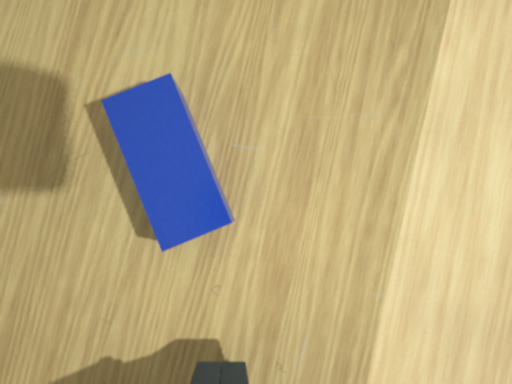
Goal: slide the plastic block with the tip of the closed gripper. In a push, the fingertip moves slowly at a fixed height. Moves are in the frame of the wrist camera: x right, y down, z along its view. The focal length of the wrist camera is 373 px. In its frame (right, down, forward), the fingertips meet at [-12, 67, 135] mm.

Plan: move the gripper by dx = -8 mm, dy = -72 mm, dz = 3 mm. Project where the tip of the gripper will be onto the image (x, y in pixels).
[201, 180]

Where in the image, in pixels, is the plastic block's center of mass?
[173, 165]

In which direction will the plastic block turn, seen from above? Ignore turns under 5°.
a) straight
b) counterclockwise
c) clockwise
b

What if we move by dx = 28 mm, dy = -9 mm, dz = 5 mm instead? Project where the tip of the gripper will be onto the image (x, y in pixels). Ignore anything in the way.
[297, 348]
